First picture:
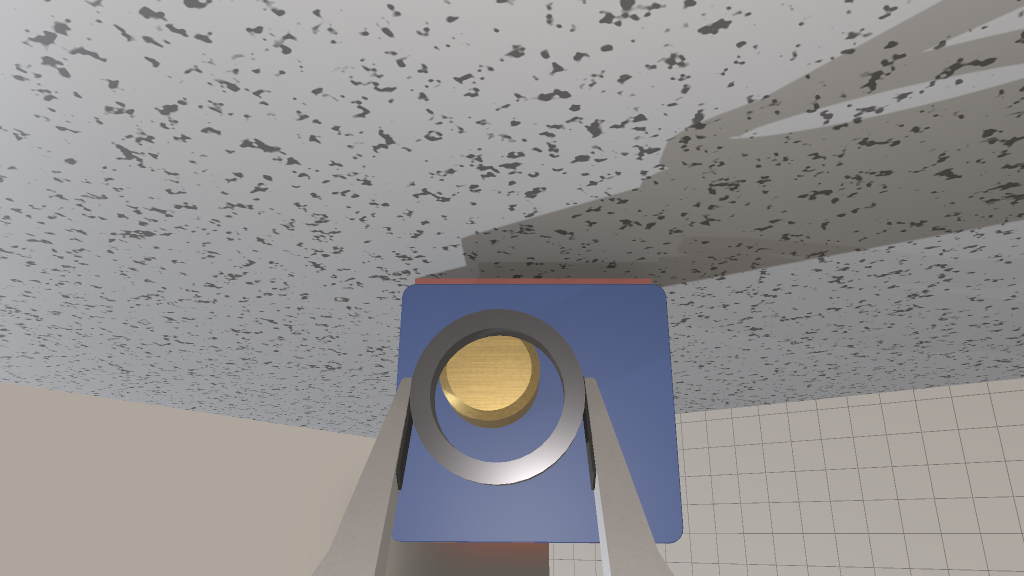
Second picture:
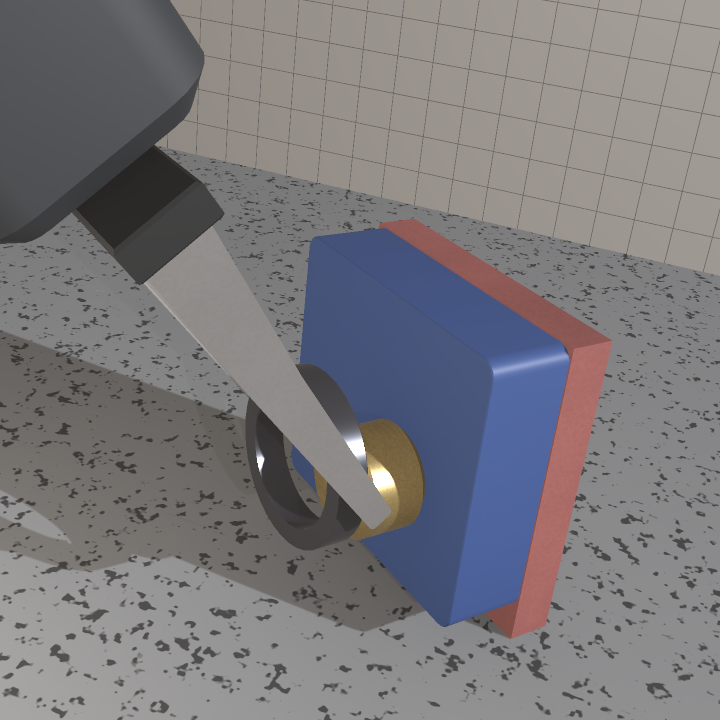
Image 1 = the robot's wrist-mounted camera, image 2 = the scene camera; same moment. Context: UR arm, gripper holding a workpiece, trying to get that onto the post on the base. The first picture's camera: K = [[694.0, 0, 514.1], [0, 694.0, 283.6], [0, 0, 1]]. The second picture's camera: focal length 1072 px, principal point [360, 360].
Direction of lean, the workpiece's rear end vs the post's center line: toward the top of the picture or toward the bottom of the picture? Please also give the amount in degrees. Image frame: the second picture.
0°
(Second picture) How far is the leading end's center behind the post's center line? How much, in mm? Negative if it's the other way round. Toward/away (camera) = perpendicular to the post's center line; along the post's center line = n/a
-3
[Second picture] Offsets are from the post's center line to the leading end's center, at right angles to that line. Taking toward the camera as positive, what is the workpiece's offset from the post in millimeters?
3 mm
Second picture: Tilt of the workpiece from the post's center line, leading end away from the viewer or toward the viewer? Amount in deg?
2° away
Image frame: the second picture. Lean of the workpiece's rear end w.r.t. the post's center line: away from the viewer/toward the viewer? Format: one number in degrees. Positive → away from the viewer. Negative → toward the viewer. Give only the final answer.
-2
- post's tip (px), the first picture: [489, 367]
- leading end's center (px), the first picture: [499, 398]
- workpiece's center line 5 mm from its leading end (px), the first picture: [497, 394]
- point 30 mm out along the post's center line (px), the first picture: [481, 332]
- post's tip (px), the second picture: [337, 486]
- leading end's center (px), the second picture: [317, 452]
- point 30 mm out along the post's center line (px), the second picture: [207, 520]
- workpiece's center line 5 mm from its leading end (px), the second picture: [297, 457]
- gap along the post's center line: 4 mm
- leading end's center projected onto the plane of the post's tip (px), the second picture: [334, 448]
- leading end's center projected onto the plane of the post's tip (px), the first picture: [499, 401]
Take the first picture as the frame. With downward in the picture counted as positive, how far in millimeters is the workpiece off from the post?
+8 mm
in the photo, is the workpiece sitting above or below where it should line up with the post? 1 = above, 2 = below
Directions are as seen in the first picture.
2
